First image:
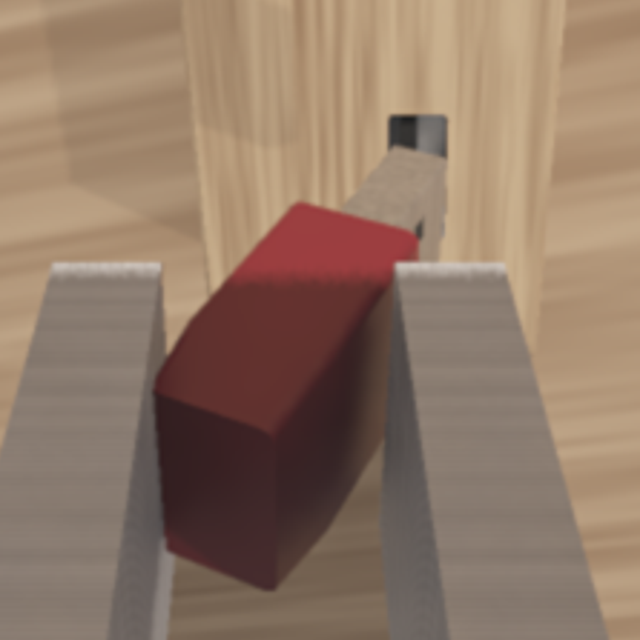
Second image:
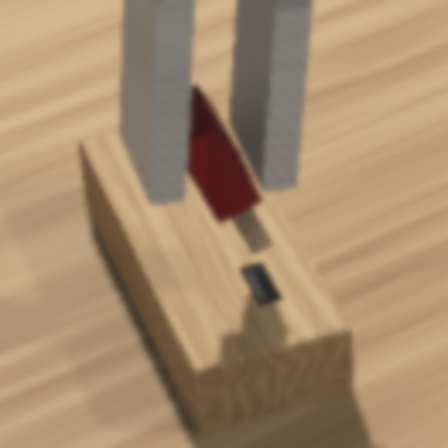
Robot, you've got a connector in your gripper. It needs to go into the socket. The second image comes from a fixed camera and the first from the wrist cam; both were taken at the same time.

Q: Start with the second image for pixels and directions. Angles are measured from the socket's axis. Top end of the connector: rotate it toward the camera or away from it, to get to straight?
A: Away
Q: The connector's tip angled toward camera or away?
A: away
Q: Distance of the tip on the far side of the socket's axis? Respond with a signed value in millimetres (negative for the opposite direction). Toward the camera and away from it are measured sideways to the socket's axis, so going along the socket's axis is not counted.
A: 3
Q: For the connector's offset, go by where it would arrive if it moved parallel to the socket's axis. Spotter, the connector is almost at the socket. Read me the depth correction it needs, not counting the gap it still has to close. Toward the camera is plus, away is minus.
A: +3 mm
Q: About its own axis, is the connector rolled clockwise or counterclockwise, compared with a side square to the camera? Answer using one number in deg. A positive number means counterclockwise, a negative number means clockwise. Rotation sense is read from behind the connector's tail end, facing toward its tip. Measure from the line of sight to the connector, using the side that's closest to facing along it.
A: -3
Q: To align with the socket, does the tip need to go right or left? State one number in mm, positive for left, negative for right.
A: -1
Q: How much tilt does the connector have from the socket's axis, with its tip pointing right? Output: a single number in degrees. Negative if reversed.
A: 19
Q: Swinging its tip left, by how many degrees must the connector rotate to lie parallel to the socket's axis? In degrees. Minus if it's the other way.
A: 19
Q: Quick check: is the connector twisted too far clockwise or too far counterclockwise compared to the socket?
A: clockwise
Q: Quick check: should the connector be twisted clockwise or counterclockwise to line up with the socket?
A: counterclockwise
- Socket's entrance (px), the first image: (417,178)
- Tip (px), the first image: (416,216)
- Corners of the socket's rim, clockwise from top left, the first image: (387,113), (448,114), (444,240), (387,238)
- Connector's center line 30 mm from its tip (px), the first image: (233,465)
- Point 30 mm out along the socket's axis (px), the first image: (407,404)
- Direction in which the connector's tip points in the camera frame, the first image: [0.45, -0.52, 0.73]
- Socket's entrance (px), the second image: (260,283)
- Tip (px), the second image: (254,231)
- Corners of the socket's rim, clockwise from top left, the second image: (237,267), (262,260), (284,299), (259,306)
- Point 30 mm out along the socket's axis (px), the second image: (252,157)
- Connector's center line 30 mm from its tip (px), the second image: (192,125)
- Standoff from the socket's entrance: 11 mm
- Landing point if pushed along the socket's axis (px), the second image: (256,274)
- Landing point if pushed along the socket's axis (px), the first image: (419,150)
